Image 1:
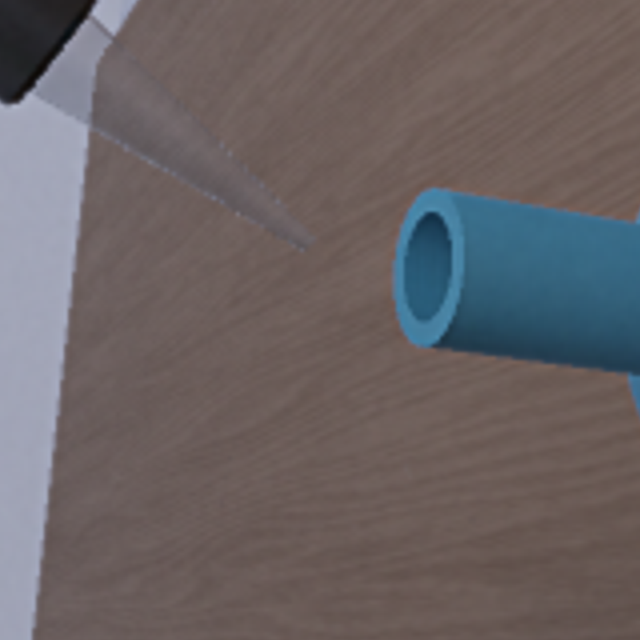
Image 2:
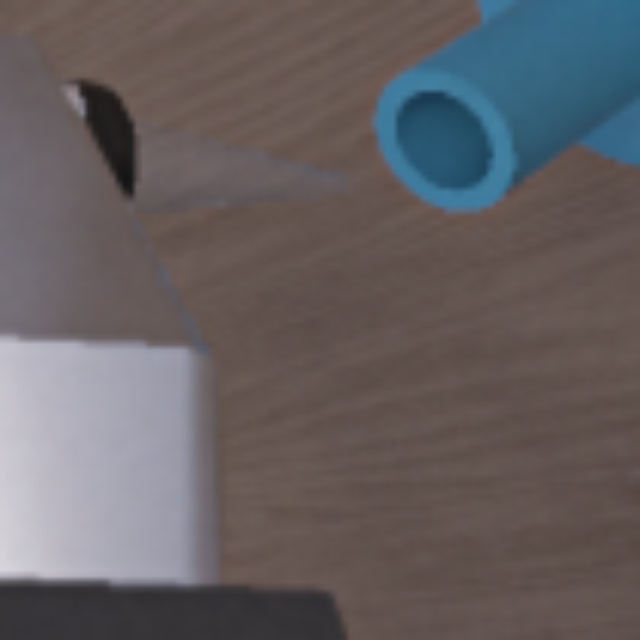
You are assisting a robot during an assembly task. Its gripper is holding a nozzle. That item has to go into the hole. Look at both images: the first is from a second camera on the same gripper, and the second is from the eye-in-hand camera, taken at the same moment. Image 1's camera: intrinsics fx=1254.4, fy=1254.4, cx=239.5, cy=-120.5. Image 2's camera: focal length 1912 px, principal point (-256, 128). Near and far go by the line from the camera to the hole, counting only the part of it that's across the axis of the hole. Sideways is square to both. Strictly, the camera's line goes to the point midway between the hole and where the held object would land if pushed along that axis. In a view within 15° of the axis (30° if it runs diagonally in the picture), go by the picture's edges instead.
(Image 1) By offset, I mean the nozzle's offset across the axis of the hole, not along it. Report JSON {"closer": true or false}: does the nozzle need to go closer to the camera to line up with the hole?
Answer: {"closer": true}
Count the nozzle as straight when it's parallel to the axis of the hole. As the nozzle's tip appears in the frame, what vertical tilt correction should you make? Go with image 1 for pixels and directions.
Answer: Tip tilted up
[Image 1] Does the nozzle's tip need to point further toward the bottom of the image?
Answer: No
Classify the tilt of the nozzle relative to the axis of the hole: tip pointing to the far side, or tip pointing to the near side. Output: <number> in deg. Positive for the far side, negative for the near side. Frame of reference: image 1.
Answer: -4
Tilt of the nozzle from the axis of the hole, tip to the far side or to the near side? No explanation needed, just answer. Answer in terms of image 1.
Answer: near side
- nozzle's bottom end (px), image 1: (309, 243)
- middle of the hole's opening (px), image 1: (427, 266)
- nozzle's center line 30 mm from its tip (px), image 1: (84, 71)
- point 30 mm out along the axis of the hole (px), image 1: (155, 224)
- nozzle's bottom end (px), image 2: (344, 184)
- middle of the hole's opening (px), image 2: (442, 141)
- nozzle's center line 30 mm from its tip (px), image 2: (117, 165)
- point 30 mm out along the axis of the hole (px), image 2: (261, 264)
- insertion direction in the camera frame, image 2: [0.77, -0.39, 0.51]
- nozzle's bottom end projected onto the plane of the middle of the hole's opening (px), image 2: (414, 137)
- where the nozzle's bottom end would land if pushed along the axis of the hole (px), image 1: (413, 259)
